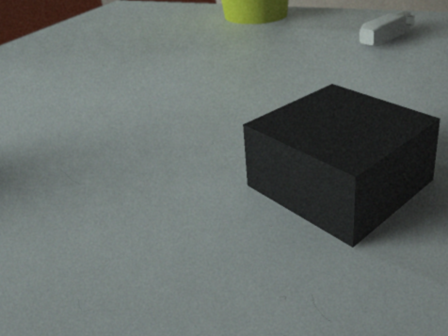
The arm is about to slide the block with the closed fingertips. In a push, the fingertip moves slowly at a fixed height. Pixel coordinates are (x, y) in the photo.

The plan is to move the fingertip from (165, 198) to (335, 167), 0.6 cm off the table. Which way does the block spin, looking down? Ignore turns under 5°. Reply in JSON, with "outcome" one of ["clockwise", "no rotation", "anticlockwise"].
{"outcome": "clockwise"}
